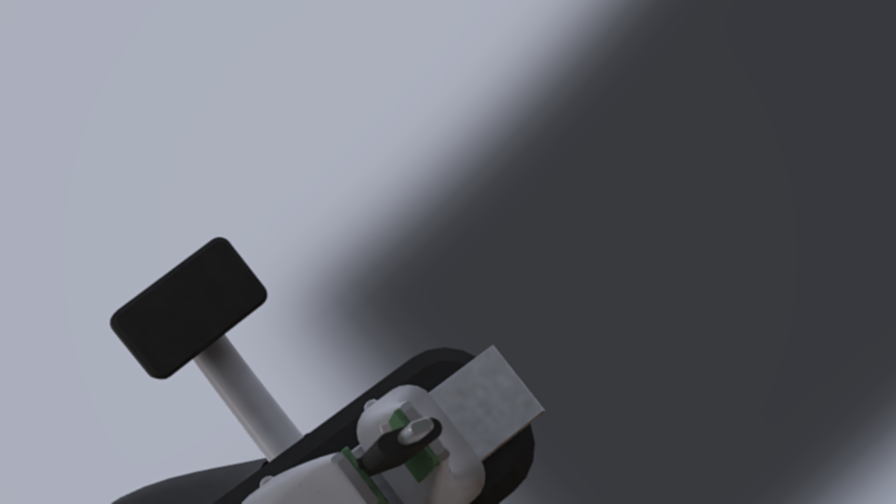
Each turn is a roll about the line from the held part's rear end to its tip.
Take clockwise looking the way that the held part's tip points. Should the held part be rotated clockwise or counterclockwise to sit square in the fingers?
Clockwise
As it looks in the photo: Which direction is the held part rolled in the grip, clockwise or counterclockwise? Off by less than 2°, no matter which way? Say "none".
Clockwise
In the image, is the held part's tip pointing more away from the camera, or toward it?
Toward
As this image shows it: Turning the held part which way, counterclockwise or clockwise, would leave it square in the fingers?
Counterclockwise
